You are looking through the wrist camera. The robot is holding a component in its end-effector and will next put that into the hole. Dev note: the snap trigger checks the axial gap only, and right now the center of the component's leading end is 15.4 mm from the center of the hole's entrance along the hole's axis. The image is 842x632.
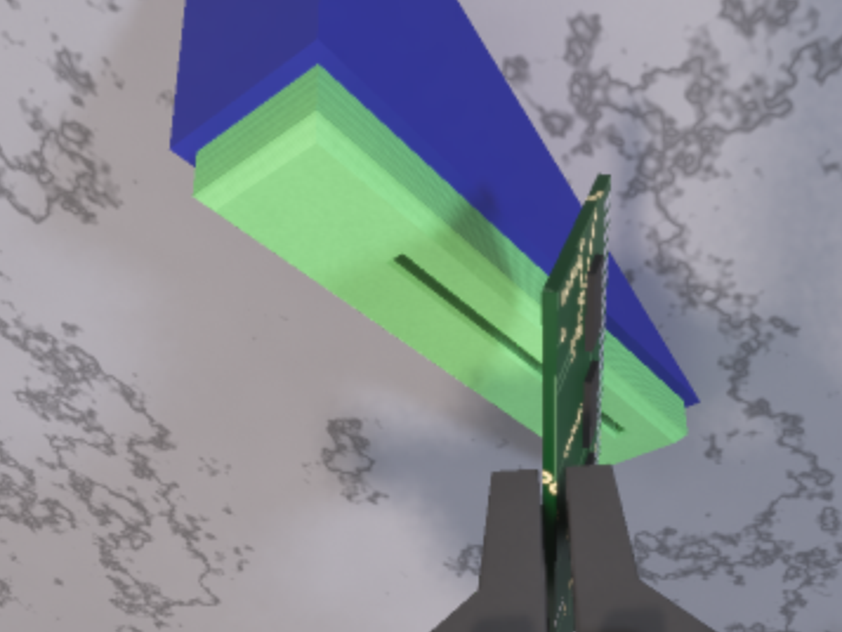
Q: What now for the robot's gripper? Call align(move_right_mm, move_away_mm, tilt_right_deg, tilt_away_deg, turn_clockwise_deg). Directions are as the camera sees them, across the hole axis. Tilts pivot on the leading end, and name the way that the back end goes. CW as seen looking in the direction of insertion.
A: align(-10.3, 13.9, 14, 27, -32)
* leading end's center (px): (596, 390)
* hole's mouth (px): (526, 360)
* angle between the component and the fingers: 29.9 degrees
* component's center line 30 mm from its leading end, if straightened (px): (613, 587)
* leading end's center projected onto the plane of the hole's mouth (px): (589, 301)
